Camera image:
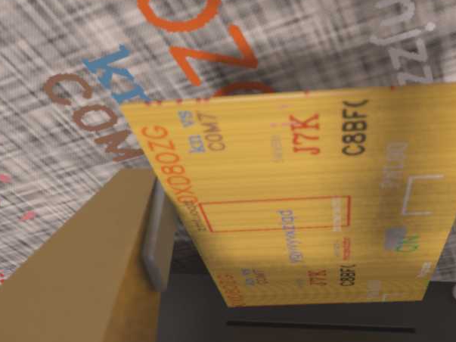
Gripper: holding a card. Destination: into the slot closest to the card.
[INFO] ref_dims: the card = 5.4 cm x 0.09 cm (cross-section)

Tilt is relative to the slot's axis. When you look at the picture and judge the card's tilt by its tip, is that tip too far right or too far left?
The tip is too far right.
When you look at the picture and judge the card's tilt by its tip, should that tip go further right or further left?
The tip should go further left.
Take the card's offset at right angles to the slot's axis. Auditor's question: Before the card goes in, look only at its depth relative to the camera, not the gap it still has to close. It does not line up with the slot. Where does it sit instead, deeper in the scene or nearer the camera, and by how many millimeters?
Deeper in the scene, 3.3 mm
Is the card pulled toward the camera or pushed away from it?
pushed
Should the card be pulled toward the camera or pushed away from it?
pulled
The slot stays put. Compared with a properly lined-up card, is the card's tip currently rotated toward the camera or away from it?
The tip is rotated 8° away from the camera.
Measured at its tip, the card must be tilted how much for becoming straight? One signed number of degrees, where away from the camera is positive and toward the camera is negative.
-8°
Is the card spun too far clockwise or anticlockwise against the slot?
anticlockwise
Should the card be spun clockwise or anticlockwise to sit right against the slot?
clockwise
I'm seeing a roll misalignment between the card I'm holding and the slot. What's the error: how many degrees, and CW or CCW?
2° CCW
